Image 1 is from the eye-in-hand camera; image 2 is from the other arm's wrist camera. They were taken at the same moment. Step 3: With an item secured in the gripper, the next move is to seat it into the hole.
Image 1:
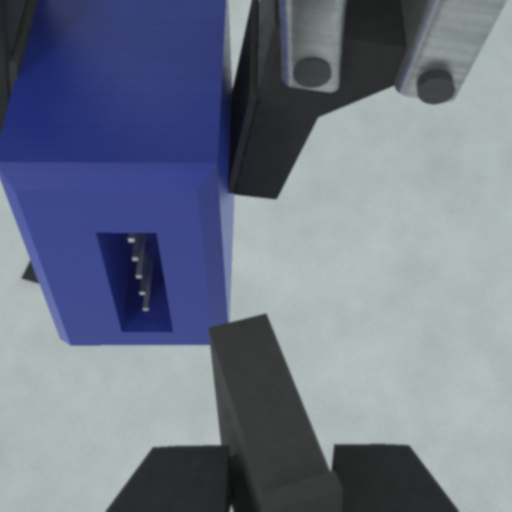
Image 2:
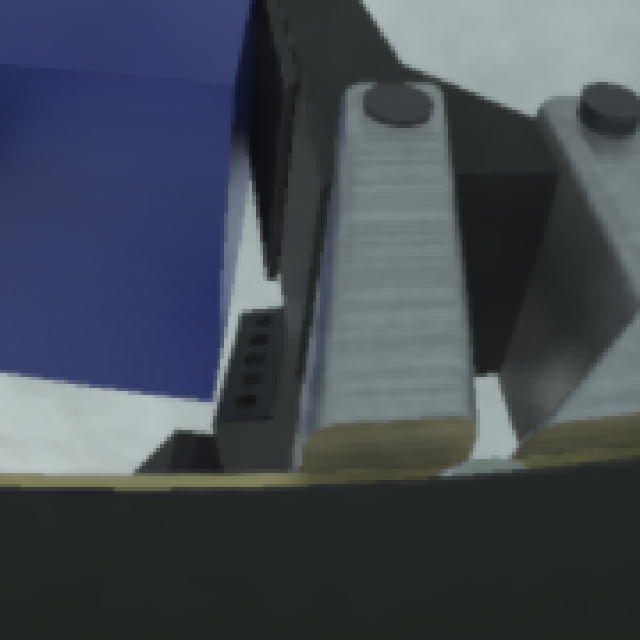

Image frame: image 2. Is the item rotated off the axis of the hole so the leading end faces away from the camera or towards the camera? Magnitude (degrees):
16 degrees away
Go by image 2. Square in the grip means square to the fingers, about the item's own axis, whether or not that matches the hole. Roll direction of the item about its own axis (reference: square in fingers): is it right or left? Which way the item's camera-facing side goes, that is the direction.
Left
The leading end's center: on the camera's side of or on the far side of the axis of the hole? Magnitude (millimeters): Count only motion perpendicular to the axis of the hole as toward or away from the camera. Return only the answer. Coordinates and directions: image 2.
2.4 mm to the camera's side
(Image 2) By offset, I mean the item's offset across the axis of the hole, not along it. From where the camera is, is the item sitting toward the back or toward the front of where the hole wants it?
front
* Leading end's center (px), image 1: [242, 387]
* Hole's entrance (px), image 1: [137, 286]
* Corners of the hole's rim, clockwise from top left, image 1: [95, 232], [156, 232], [173, 332], [121, 332]
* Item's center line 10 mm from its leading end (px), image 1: [266, 457]
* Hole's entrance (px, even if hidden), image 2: [135, 244]
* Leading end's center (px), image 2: [255, 359]
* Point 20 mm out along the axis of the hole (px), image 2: [136, 370]
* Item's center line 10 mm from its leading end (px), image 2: [271, 428]
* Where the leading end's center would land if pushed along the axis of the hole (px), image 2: [264, 264]
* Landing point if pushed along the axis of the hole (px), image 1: [245, 282]
